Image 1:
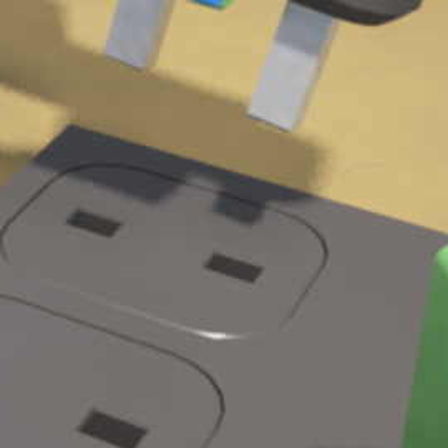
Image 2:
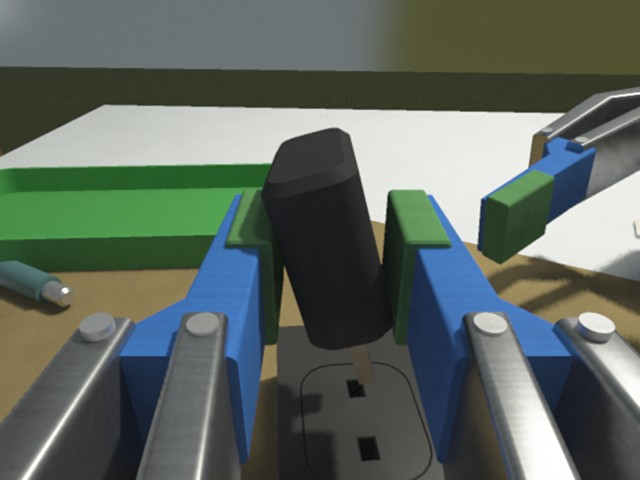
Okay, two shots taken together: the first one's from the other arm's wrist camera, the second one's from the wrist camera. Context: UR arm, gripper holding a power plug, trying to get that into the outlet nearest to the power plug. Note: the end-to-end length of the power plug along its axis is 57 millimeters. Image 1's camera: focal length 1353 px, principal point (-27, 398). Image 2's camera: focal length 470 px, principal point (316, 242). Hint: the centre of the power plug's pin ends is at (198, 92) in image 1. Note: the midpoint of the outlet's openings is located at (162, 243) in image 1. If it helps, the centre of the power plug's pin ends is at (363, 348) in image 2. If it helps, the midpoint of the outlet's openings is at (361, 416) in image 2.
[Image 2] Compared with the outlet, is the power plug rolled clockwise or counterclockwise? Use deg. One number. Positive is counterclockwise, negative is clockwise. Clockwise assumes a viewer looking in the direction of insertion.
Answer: -5
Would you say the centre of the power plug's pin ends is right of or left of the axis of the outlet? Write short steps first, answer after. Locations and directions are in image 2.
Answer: Leading end at (363, 348), outlet at (361, 416)
Gap along the axis ≈ 24.5 mm
Pushed straight in, it lands at (359, 410)
Its miss has a component of 2.7 px left
Scale that way ≈ 3.37 px/mm
Offset = 2.7 / 3.37 = 0.8 mm
So: left
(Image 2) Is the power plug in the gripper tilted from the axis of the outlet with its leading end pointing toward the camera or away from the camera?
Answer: toward
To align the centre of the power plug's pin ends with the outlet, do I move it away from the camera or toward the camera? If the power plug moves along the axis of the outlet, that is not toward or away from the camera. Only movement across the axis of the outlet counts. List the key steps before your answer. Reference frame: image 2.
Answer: Image 2: leading end at (363, 348), outlet at (361, 416)
Image 1: leading end at (198, 92), outlet at (162, 243)
Let g be the gap along the axis, d the offset away from image 2's camera, and s the offset to the right in image 2
s ≈ -0.8 mm
In image 2 it looks 17.4 mm out along the axis: 0.65 g + 0.76 d = 17.4
In image 1 it looks 20.4 mm out along the axis: 0.84 g - 0.29 d - 0.46 s = 20.4
Solving: g = 24.5 mm, d = 1.9 mm
So: toward
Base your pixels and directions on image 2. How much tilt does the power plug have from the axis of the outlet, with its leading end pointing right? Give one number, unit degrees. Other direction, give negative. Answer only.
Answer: 16
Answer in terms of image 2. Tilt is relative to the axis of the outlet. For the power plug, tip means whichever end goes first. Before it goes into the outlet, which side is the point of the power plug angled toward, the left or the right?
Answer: It's angled toward the right.
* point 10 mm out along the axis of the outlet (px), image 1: (171, 183)
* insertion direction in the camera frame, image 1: [-0.02, 0.76, 0.64]
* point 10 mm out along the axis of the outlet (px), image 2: (363, 391)
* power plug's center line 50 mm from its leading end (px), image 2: (315, 178)
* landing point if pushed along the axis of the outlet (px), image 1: (176, 246)
